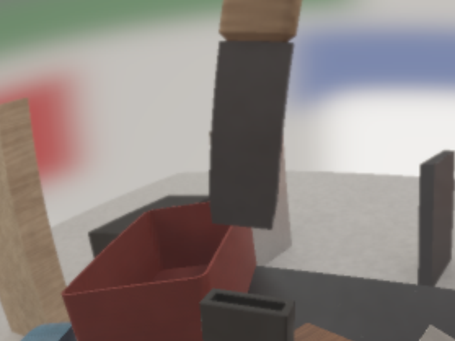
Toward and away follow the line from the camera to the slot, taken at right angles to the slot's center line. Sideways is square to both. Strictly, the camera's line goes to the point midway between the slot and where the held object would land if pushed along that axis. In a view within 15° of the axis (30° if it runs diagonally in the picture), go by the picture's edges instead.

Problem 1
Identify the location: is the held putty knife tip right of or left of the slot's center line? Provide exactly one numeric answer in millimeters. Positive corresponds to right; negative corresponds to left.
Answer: -1.6
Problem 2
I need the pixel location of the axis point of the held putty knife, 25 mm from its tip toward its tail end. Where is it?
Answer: (246, 134)
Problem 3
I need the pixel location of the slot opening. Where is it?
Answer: (247, 300)
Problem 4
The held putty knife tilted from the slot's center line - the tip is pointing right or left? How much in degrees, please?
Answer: 0°
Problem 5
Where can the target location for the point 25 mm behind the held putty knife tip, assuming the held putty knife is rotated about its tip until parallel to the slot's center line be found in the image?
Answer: (245, 134)
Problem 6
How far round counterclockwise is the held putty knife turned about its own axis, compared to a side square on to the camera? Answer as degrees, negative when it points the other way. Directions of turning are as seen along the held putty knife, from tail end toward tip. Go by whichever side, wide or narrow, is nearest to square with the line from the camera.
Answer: -20
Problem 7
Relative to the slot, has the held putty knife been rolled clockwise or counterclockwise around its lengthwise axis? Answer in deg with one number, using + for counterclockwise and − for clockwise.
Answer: 1
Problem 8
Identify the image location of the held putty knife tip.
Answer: (241, 226)
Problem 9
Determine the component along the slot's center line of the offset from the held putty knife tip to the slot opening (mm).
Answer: 24.3
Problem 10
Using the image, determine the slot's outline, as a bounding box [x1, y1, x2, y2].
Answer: [209, 291, 285, 310]
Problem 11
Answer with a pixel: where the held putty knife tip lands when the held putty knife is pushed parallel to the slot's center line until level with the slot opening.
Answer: (241, 305)
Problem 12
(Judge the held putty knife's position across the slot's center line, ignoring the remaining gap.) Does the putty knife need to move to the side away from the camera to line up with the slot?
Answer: Yes
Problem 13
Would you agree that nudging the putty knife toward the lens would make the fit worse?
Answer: Yes
